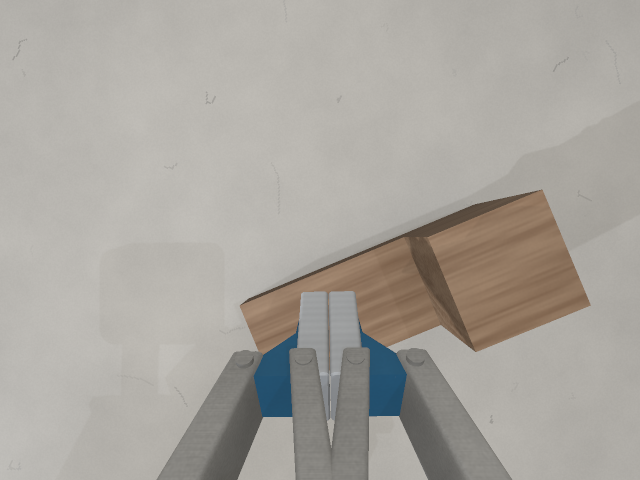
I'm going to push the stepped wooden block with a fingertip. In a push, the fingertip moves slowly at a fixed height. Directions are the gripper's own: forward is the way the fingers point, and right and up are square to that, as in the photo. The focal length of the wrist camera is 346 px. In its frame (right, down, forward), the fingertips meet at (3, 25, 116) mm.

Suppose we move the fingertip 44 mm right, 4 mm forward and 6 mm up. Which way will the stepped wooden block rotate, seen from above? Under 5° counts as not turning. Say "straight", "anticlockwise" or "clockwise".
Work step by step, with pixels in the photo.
The push goes from (328, 314) to (459, 290).
In the photo, it goes mostly right.
The center of mass is at (418, 284). Projected to the push's height, it's at (435, 293).
The push's line passes through the center of mass.
Pushing right, through the center of mass, slides it with almost no turn.
Answer: straight

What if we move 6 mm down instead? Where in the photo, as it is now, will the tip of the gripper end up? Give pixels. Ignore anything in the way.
(328, 327)

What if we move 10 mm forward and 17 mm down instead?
(328, 327)

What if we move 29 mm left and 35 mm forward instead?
(259, 255)
